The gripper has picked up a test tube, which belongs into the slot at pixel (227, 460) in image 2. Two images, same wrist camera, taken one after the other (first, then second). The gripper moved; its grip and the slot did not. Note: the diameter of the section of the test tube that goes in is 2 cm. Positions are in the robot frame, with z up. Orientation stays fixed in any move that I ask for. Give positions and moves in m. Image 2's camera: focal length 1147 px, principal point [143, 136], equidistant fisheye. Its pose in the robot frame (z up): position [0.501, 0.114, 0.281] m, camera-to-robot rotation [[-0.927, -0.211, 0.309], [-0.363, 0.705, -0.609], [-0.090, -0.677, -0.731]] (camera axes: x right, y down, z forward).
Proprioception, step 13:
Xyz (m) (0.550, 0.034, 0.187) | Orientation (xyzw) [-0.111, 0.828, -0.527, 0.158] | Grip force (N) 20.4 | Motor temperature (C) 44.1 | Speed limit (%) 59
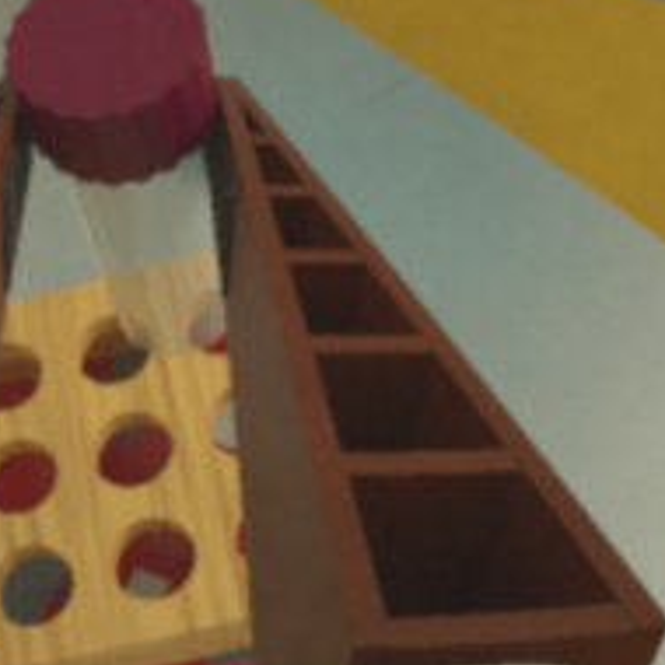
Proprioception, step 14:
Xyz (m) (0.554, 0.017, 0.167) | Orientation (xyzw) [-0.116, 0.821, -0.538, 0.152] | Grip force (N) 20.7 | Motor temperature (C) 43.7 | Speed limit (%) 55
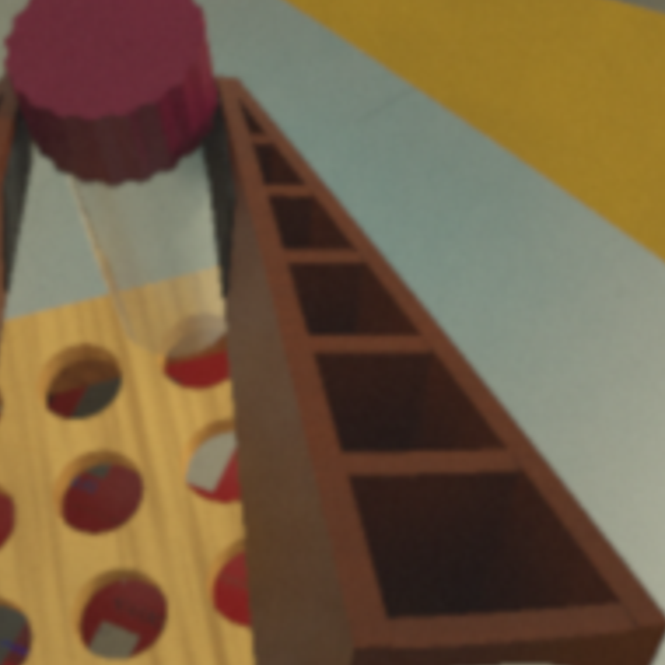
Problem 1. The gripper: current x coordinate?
0.554 m
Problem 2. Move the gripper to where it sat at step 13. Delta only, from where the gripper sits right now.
(-0.004, 0.017, 0.020)
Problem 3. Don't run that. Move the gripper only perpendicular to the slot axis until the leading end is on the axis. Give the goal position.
(0.555, 0.015, 0.167)
